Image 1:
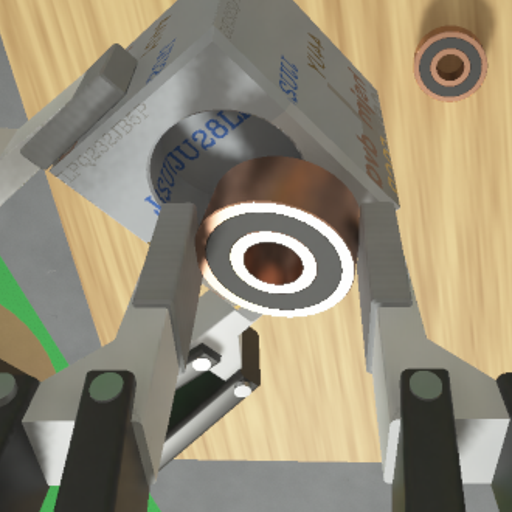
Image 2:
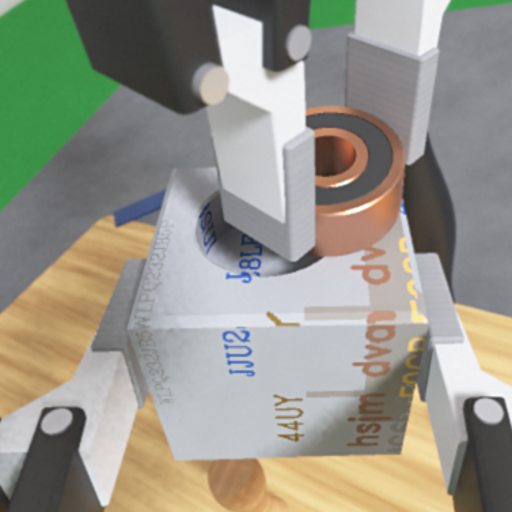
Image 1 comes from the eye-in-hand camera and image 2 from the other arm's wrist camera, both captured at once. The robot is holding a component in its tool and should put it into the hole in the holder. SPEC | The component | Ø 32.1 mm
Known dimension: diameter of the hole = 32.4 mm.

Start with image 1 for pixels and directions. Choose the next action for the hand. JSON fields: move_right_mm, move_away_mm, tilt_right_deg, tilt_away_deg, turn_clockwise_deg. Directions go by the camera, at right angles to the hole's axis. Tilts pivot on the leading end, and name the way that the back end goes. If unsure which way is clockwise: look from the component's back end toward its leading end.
{"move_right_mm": -13.0, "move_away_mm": -6.3, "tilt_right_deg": 9, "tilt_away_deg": -4, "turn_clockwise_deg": 0}
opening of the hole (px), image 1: (227, 178)
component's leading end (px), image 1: (286, 216)
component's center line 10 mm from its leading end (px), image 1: (276, 250)
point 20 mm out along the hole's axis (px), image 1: (216, 244)
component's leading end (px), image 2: (330, 198)
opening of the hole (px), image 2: (268, 220)
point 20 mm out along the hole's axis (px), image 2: (262, 146)
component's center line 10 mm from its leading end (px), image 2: (327, 167)
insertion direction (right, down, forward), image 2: [0.00, 0.75, 0.66]
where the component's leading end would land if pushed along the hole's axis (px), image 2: (329, 208)
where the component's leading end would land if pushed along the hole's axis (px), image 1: (286, 207)
